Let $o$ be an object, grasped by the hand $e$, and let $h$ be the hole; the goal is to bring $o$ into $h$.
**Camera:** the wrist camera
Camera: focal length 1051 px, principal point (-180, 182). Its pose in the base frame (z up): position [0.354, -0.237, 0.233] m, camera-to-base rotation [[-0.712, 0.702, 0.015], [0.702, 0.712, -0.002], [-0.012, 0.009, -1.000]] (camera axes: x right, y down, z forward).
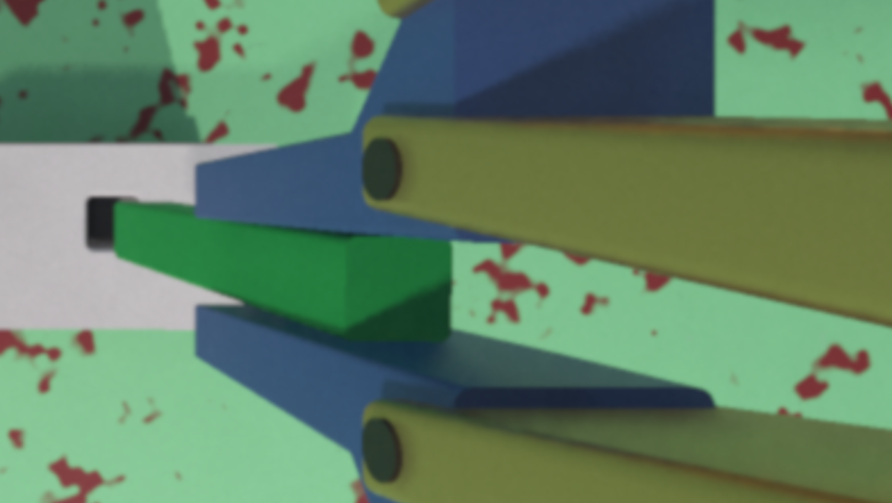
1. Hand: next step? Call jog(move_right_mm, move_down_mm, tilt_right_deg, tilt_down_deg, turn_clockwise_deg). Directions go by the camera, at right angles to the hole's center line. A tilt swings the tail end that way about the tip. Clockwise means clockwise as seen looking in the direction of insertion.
jog(1.8, 0.0, 0, -1, 0)
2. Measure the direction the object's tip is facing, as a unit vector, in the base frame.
[-0.01, -0.01, -1.00]
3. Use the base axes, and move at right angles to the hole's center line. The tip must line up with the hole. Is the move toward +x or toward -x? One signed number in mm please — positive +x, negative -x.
-1.3
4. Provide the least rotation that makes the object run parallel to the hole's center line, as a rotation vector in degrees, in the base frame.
[1, -1, 0]
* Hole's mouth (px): (113, 222)
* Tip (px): (143, 230)
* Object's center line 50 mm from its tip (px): (277, 261)
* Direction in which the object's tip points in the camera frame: [0.01, -0.02, 1.00]
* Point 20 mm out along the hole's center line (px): (146, 228)
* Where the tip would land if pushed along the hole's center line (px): (103, 222)
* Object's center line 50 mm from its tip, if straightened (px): (278, 255)
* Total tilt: 1°
